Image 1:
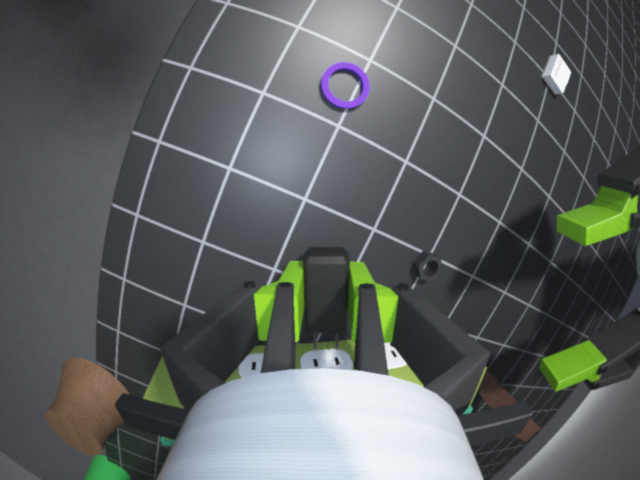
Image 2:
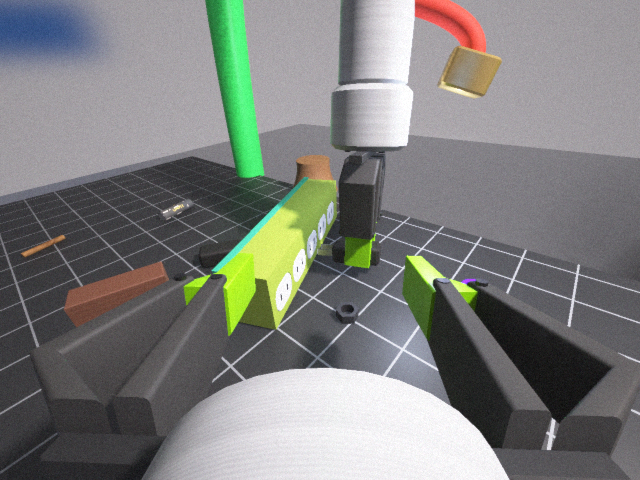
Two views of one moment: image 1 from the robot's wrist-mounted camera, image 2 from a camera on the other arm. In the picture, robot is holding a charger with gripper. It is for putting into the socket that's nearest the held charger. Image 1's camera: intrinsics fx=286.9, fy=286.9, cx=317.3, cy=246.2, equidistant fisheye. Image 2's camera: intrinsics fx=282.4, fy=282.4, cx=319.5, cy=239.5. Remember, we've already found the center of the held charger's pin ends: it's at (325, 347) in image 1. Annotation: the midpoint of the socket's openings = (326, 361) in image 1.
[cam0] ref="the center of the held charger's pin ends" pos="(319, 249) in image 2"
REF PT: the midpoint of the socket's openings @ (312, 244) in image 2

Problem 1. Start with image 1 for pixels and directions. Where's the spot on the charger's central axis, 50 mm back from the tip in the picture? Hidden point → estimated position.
(326, 271)

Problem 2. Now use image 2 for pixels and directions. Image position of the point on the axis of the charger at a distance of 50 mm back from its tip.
(368, 252)

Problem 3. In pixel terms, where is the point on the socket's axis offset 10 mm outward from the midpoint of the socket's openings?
(321, 245)

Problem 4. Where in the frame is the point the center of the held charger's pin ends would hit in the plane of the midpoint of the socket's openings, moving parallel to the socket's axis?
(312, 248)

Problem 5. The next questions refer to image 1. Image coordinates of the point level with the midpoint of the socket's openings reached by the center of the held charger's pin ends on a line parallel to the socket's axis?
(325, 356)

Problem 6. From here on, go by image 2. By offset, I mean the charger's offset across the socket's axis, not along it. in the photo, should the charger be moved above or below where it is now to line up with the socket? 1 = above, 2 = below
1

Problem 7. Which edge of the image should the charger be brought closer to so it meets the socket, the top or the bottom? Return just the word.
top

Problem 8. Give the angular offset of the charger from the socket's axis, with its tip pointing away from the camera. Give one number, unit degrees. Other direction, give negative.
0.4

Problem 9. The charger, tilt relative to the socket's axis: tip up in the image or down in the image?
down

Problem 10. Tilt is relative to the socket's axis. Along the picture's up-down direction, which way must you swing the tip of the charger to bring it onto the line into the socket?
Upward

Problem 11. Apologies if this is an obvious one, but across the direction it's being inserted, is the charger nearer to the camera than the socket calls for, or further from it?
further

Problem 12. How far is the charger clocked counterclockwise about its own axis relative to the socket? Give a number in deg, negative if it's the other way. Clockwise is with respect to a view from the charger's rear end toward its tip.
-9.8

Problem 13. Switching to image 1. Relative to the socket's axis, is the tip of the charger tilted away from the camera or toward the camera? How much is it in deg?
away, 2.7 degrees

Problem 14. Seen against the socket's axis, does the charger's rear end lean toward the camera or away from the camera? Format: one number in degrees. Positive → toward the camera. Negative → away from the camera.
2.7

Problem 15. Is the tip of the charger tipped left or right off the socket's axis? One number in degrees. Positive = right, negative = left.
0.8
